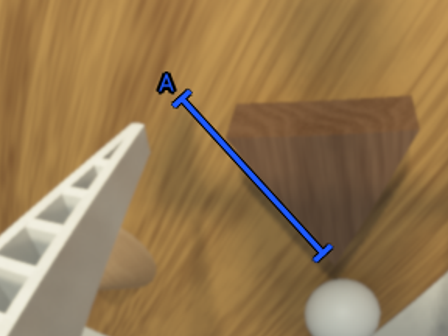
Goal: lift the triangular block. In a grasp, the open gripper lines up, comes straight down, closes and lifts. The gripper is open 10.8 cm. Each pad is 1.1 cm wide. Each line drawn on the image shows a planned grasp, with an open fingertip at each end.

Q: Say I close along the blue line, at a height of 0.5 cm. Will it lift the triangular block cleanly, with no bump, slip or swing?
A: No.
